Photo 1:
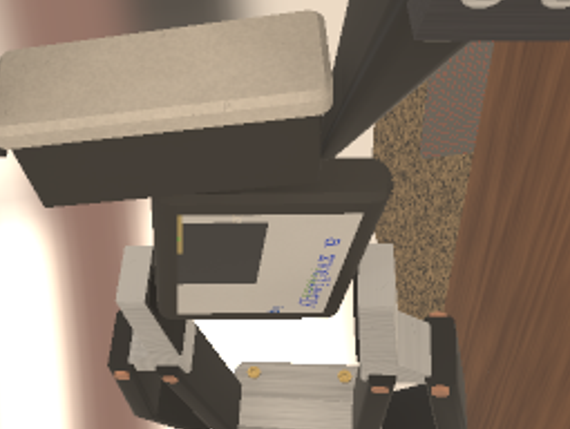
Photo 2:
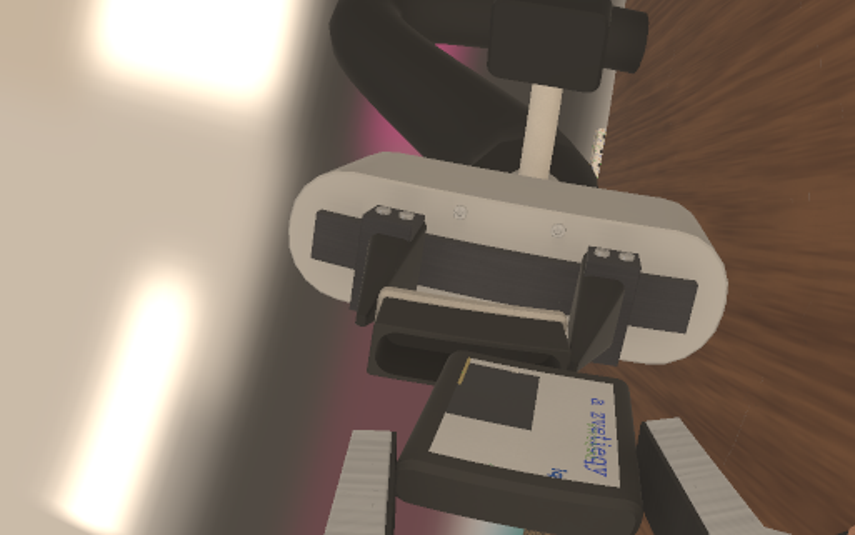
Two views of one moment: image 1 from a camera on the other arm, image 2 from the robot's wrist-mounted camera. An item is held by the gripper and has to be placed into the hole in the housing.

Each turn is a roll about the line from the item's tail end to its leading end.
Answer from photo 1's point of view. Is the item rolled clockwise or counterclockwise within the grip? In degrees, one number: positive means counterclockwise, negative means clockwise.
+8
